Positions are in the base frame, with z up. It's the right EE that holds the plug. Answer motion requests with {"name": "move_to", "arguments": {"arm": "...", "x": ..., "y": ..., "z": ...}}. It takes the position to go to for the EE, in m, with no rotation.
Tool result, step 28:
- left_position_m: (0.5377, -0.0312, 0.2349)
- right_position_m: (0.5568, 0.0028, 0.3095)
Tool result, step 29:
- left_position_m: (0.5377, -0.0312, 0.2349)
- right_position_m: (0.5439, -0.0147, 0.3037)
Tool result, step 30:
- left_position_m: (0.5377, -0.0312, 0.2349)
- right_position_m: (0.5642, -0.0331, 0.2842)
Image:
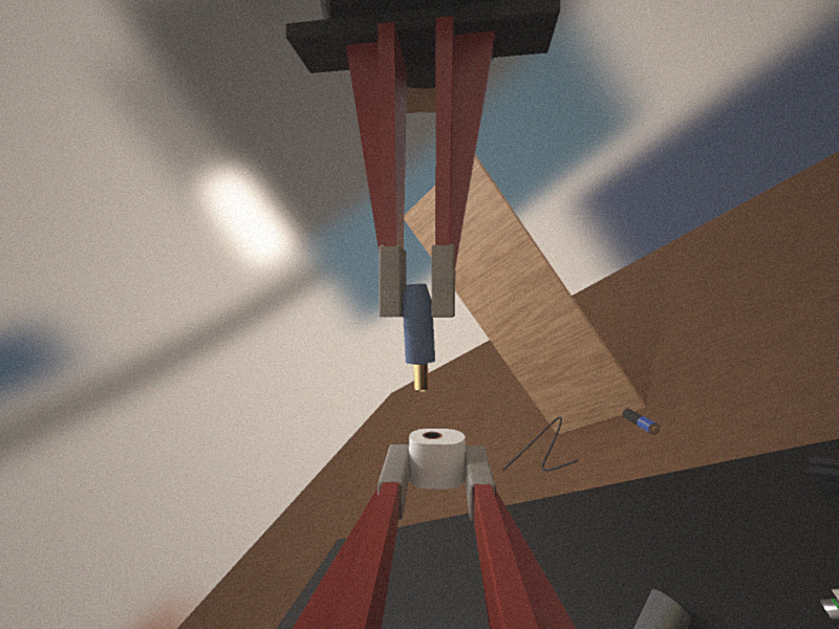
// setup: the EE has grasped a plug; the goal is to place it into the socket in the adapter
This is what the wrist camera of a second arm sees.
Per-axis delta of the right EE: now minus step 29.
(0.0203, -0.0184, -0.0195)

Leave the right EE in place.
{"name": "move_to", "arguments": {"arm": "right", "x": 0.5642, "y": -0.0331, "z": 0.2842}}
